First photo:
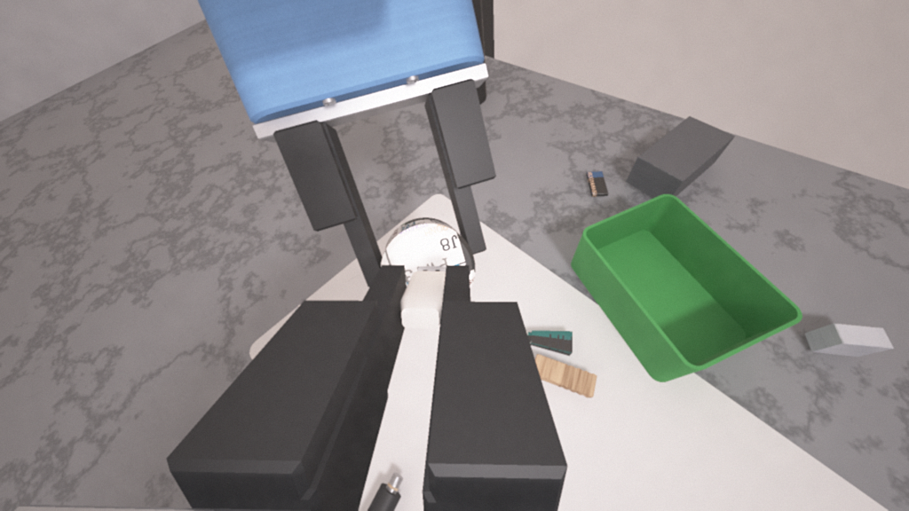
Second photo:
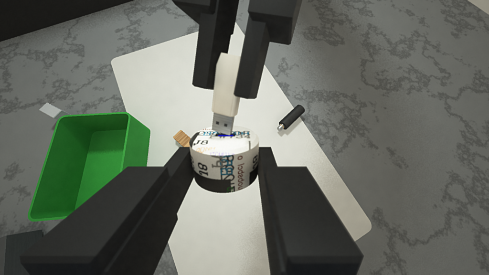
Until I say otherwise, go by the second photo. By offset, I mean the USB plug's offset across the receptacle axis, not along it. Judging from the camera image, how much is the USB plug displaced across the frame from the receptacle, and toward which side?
2 mm toward the left
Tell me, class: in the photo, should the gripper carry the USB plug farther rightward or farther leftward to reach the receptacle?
It should carry it farther rightward.
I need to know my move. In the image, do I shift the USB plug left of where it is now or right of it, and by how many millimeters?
Right of it, 2 mm
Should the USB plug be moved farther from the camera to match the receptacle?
Yes
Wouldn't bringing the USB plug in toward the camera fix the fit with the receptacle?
No
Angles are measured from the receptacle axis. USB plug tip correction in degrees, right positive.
11
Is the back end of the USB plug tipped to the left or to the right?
right
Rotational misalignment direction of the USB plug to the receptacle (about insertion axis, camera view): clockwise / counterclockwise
clockwise
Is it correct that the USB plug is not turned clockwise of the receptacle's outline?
No
